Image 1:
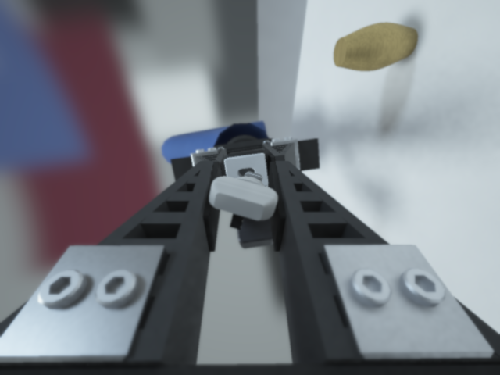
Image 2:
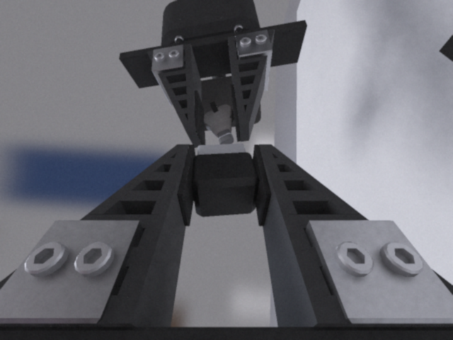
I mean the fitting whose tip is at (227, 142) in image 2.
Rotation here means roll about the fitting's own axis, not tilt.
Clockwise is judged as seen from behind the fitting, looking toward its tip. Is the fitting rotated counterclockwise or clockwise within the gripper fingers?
clockwise
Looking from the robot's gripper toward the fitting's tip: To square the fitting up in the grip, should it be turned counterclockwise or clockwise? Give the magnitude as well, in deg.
14° counterclockwise
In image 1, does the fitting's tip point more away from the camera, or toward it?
away
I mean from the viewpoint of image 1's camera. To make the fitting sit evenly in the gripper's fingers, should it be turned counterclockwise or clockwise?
counterclockwise
